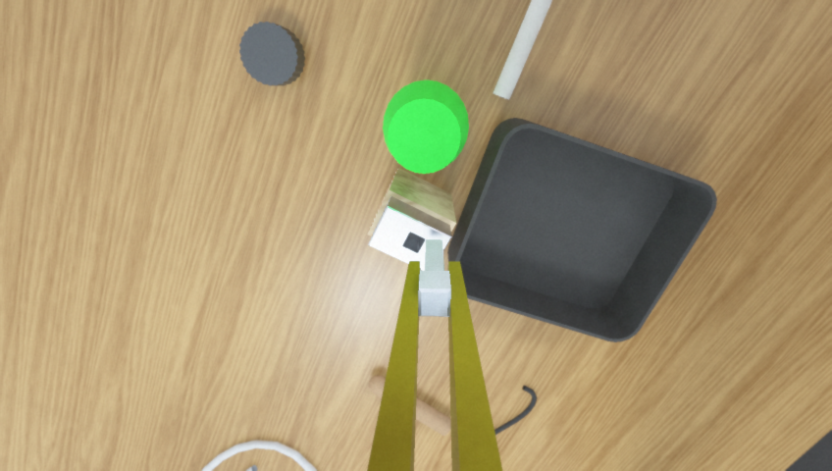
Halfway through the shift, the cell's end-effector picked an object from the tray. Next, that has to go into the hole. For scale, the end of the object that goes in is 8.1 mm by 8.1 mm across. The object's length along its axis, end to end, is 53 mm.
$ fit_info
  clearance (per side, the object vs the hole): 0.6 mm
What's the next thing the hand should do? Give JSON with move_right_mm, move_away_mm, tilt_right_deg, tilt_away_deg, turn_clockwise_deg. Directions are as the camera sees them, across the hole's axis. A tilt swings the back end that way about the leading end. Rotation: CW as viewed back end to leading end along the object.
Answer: {"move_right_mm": -10.0, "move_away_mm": 2.1, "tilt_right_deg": 0, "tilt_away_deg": 0, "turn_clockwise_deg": 26}
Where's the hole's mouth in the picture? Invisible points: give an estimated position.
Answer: (413, 242)
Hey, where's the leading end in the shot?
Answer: (433, 247)
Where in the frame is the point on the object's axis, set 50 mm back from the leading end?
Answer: (434, 299)
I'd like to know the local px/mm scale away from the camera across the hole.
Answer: 1.8
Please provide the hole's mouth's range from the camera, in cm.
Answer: 20.1 cm
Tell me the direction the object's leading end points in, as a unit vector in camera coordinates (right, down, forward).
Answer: [0.03, -0.36, 0.93]
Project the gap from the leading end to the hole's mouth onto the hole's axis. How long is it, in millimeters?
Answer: 10.0 mm
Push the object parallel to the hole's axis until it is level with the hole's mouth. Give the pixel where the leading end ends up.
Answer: (433, 239)
